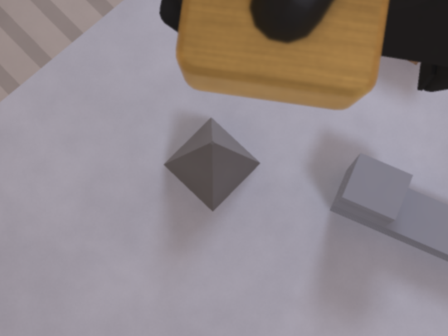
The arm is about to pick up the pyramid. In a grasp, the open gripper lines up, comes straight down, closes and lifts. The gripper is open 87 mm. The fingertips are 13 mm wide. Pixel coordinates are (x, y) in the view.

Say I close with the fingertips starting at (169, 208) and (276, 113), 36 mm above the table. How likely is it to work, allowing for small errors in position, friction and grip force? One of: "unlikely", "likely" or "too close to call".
too close to call
